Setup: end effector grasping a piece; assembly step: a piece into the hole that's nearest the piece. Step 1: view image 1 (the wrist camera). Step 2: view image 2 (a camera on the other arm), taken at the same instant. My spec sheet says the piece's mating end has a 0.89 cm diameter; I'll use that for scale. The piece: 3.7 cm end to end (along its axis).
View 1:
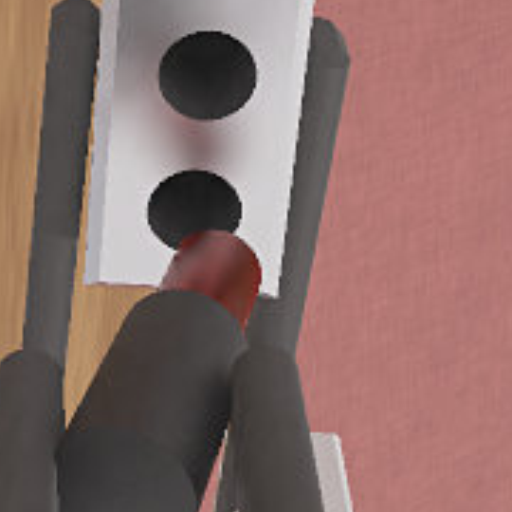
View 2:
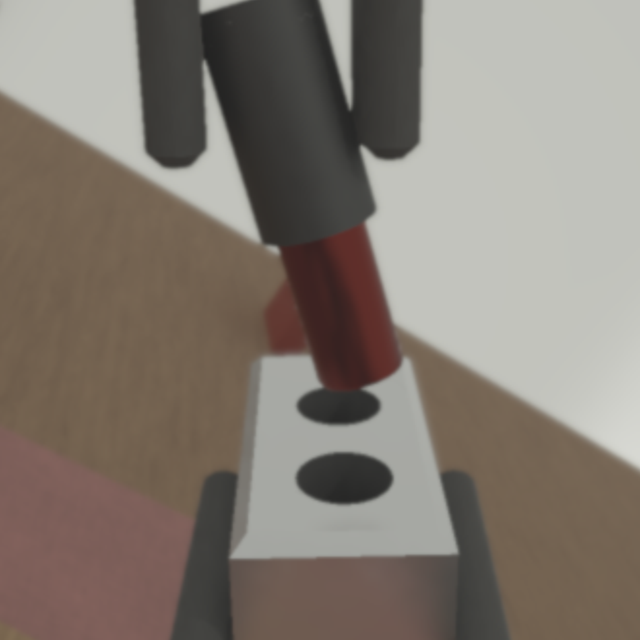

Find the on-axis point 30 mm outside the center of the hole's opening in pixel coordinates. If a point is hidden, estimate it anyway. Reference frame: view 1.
(208, 387)
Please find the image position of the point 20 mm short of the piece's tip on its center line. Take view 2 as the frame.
(305, 180)
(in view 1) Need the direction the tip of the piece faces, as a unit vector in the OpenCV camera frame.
[0.26, -0.27, 0.93]
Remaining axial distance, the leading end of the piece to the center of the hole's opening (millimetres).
11.7 mm
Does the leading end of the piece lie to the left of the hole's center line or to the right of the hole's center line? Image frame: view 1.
right
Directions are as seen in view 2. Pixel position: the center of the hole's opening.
(344, 477)
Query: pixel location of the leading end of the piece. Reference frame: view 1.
(218, 269)
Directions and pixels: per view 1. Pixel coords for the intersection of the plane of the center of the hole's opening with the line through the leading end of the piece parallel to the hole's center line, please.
(211, 208)
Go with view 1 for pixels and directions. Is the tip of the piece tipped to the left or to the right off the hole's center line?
right
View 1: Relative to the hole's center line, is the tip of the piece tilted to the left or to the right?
right
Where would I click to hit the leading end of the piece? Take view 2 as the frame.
(361, 371)
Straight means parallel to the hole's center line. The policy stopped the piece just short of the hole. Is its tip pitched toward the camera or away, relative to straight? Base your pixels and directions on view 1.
Its tip is pitched away from the camera.
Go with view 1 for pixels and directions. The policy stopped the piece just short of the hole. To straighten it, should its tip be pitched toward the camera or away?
Its tip should be pitched toward the camera.
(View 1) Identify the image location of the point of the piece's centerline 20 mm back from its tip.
(172, 375)
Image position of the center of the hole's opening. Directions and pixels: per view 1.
(194, 211)
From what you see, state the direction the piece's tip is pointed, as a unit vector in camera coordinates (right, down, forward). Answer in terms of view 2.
[0.27, 0.93, 0.25]
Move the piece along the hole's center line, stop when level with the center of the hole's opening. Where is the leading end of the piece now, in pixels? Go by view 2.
(361, 474)
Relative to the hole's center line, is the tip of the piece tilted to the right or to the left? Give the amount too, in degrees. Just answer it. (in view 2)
15° right
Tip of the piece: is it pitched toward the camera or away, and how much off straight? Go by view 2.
Toward, 3°
